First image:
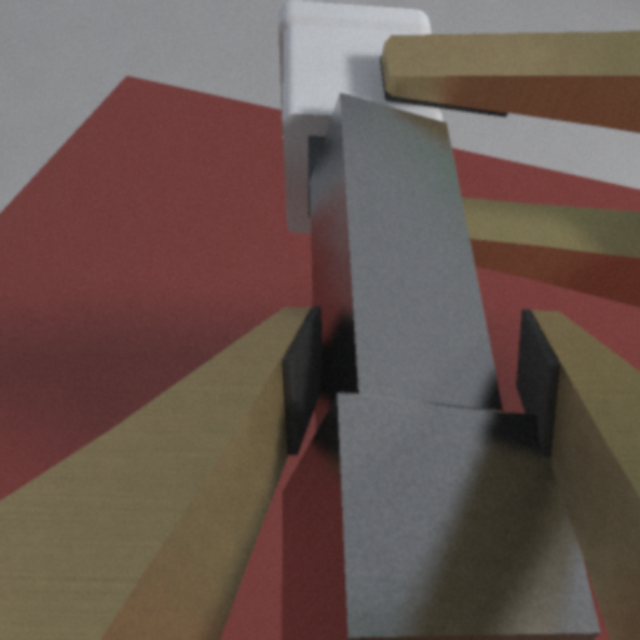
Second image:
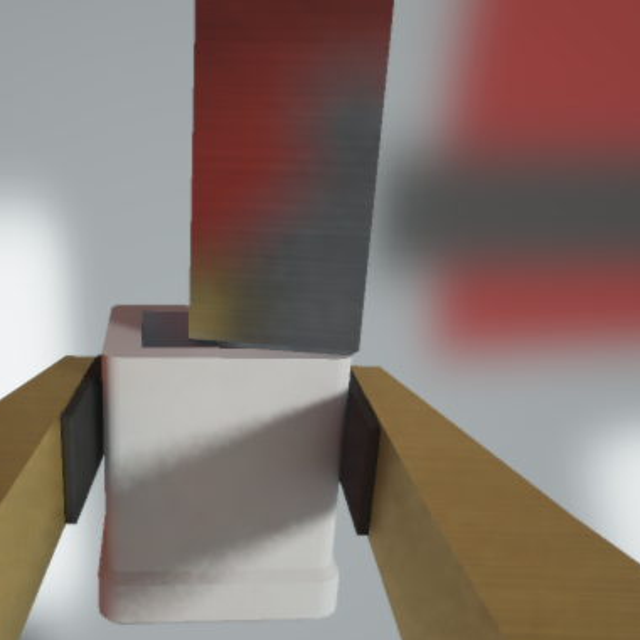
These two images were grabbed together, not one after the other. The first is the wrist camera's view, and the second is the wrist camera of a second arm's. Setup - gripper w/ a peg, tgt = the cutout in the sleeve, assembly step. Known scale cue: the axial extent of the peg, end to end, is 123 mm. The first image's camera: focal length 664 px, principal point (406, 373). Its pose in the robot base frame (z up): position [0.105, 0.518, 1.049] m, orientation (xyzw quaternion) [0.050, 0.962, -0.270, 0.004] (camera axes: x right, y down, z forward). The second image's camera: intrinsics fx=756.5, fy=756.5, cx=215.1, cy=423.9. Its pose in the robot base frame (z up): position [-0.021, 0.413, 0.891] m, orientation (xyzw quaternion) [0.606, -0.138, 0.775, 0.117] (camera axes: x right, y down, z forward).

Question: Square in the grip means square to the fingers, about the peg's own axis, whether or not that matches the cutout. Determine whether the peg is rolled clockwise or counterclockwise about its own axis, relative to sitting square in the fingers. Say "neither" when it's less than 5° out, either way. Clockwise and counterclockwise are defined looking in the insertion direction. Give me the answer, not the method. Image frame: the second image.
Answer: clockwise
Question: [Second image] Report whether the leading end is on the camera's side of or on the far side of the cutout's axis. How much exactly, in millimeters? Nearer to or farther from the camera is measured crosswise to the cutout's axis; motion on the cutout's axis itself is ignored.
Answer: camera's side, 2 mm
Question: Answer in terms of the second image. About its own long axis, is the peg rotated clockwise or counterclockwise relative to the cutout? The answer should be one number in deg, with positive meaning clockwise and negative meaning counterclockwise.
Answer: 14.3
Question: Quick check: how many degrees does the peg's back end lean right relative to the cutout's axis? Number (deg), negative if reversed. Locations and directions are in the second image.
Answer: 0.0
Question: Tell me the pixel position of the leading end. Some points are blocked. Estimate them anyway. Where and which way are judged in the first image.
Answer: (375, 149)
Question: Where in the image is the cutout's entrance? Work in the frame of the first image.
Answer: (360, 181)
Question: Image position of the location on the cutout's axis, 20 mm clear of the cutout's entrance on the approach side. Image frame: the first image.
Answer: (365, 235)
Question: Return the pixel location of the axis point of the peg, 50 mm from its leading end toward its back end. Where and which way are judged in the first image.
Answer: (391, 303)
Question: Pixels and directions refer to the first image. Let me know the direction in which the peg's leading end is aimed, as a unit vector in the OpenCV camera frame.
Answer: [-0.09, -0.84, 0.53]
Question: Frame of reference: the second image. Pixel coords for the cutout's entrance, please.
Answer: (219, 328)
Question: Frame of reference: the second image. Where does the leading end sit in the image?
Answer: (279, 332)
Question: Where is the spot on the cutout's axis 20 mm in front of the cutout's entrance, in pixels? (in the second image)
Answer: (222, 213)
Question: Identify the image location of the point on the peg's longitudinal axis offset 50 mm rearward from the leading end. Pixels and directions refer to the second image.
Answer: (299, 15)
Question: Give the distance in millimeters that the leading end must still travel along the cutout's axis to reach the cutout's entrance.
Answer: 0 mm
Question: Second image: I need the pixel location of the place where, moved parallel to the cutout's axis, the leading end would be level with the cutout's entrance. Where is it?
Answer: (279, 333)
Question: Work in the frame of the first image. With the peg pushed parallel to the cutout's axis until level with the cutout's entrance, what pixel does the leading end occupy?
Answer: (375, 149)
